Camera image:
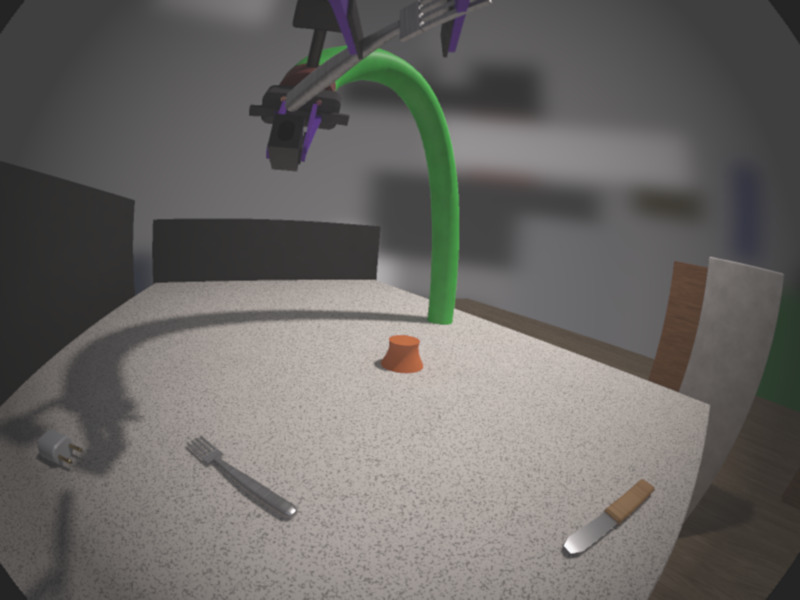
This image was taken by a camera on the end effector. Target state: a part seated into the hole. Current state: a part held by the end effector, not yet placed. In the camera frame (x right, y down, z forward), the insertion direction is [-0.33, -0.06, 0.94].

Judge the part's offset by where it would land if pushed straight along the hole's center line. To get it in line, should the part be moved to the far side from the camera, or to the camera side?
To the camera side, 7.1 mm.
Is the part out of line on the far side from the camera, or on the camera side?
On the far side from the camera, 7.1 mm.
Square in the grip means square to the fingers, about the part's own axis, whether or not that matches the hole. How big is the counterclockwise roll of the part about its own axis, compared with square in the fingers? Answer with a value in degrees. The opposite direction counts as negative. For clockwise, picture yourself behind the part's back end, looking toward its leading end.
-2
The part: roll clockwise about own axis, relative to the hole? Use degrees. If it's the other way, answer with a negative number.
-7
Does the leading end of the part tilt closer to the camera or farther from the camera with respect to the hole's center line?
Farther
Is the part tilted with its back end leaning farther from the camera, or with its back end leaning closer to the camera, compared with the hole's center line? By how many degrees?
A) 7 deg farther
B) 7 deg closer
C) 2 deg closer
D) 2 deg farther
B
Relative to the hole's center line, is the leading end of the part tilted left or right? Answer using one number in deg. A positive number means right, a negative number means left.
-27
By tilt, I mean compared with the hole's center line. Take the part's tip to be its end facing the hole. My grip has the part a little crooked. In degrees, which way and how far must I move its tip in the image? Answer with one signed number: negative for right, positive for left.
-27°
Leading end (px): (289, 104)
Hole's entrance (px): (286, 130)
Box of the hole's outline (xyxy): [277, 120, 295, 141]
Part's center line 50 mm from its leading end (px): (338, 65)
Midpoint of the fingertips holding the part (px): (402, 46)
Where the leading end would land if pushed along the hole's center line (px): (288, 121)
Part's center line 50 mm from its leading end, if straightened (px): (291, 49)
